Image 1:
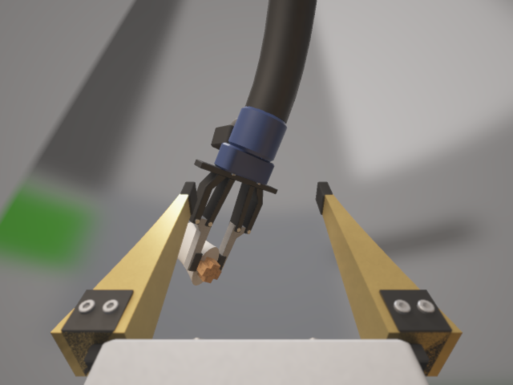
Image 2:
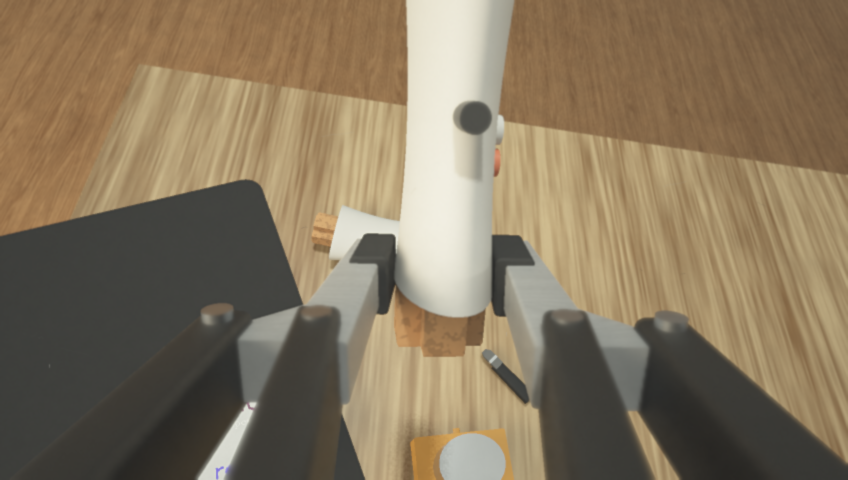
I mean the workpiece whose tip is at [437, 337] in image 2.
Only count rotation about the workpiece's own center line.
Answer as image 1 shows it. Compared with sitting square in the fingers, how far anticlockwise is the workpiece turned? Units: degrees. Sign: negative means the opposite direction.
-9
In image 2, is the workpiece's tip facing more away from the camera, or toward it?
away
